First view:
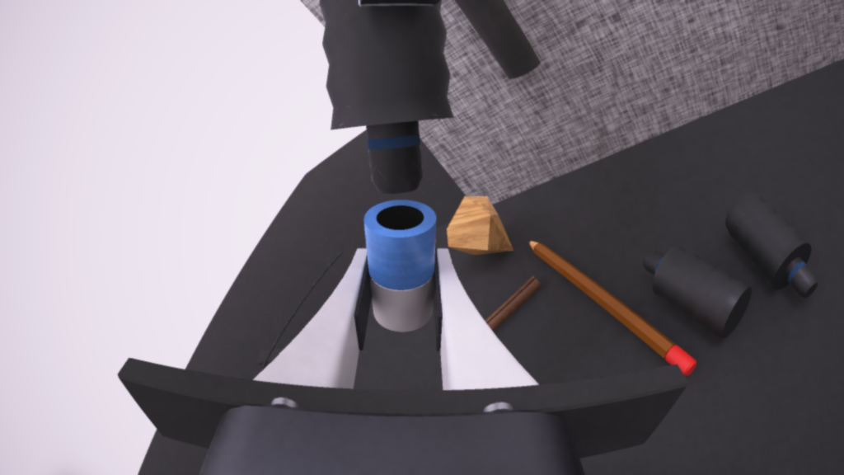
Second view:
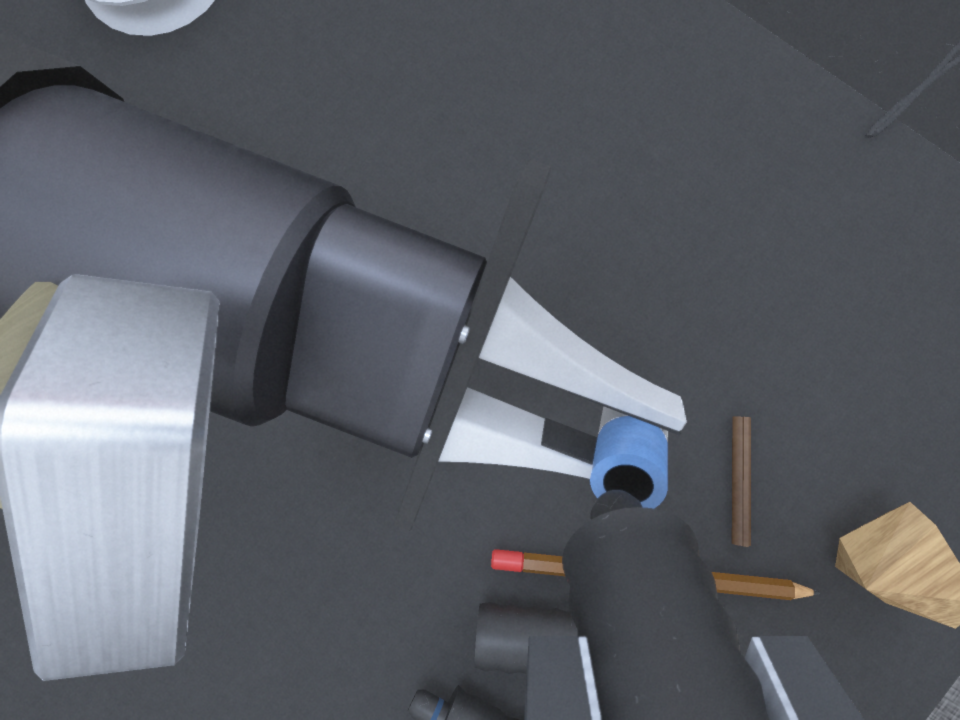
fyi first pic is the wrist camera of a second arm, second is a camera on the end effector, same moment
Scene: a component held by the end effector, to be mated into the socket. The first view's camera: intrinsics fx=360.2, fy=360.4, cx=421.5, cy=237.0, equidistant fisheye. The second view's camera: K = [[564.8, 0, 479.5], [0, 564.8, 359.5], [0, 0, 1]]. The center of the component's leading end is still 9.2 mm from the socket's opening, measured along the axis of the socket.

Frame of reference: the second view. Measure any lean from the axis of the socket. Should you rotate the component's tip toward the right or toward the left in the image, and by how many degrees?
Toward the right, 16°
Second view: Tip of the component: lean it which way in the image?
Right
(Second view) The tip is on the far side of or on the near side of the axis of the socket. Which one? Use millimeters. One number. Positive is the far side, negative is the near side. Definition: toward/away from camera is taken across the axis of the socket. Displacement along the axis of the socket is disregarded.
-1.1
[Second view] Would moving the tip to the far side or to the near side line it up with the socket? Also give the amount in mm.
far side, 1.1 mm
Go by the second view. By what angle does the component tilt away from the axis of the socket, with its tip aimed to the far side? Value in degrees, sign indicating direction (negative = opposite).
-1
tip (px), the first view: (398, 189)
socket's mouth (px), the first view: (400, 217)
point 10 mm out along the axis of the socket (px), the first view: (399, 181)
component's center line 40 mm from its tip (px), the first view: (382, 18)
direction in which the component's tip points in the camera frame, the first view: [0.08, 0.94, 0.32]
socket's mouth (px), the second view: (628, 484)
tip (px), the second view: (614, 504)
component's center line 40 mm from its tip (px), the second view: (663, 673)
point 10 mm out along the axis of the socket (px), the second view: (625, 512)
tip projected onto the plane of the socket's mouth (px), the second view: (617, 479)
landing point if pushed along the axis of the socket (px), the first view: (399, 223)
